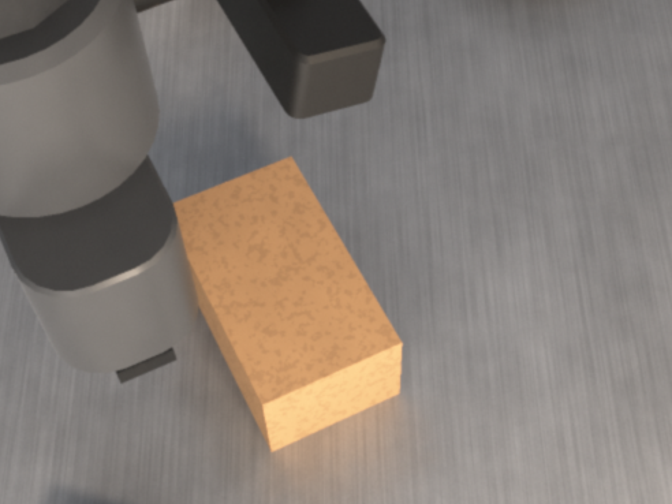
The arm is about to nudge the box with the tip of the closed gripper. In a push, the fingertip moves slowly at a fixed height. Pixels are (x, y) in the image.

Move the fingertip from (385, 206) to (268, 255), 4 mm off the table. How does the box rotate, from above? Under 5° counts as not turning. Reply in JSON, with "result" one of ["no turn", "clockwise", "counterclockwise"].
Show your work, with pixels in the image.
In the image, it goes mostly left.
The center of mass is at (281, 300). Projected to the push's height, it's at (284, 321).
The push's line passes above the center of mass.
Pushing left, above the center of mass, turns it counterclockwise.
Answer: {"result": "counterclockwise"}
